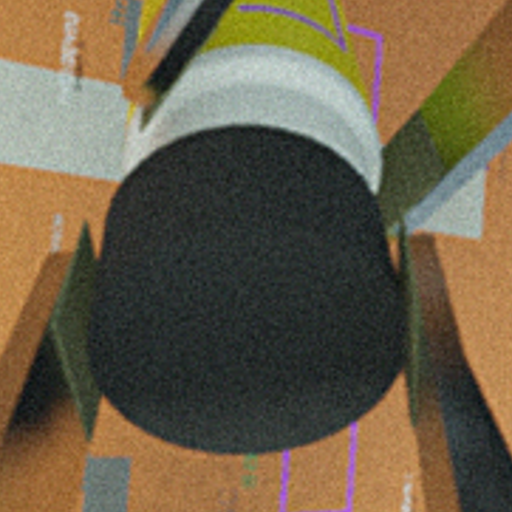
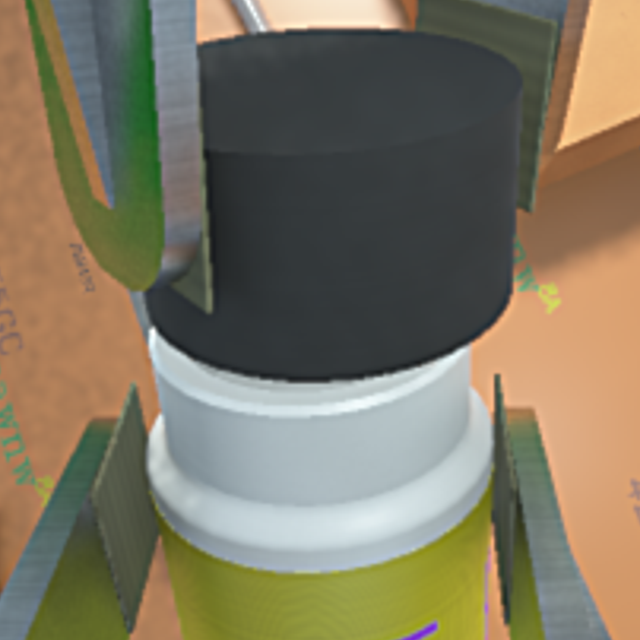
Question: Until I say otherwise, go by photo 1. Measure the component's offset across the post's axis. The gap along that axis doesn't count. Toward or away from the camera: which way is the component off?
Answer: Toward the camera
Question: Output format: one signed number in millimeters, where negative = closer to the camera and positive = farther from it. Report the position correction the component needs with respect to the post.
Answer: 1.5
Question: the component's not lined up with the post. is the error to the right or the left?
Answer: to the left
